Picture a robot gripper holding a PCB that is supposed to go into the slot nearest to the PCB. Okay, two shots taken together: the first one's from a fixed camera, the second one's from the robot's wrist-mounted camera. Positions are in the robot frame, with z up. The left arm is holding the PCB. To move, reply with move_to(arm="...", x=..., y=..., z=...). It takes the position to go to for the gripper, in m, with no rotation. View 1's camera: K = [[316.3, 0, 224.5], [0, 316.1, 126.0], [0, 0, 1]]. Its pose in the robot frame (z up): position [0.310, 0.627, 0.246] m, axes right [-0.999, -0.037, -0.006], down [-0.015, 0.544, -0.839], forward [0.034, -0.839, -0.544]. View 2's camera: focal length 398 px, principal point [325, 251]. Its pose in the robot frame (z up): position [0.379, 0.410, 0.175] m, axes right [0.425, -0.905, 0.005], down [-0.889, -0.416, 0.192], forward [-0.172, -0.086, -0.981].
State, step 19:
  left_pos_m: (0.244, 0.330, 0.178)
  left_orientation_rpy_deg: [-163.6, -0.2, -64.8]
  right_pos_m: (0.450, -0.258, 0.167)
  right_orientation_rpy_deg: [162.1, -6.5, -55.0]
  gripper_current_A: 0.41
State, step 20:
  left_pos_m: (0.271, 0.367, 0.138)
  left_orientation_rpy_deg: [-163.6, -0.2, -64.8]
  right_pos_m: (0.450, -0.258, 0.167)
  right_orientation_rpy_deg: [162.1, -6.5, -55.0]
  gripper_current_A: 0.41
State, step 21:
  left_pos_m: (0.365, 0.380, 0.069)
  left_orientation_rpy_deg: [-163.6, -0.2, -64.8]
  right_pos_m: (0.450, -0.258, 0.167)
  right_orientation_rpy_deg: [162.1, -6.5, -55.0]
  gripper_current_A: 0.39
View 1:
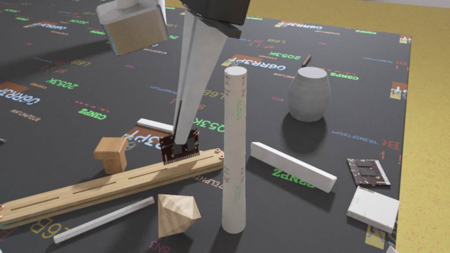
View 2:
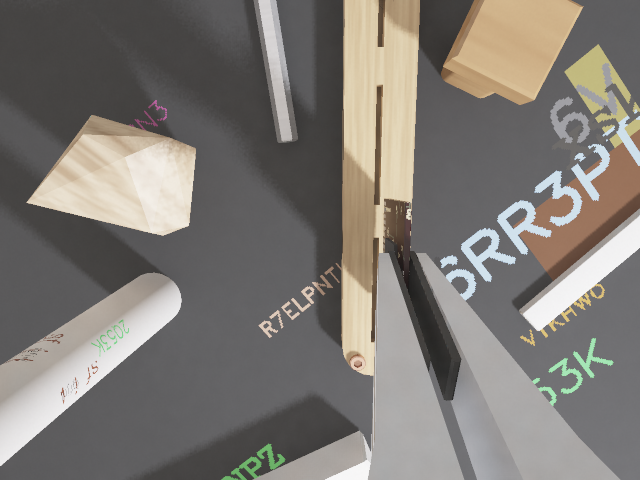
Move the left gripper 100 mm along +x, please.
move_to(arm="left", x=0.465, y=0.380, z=0.069)
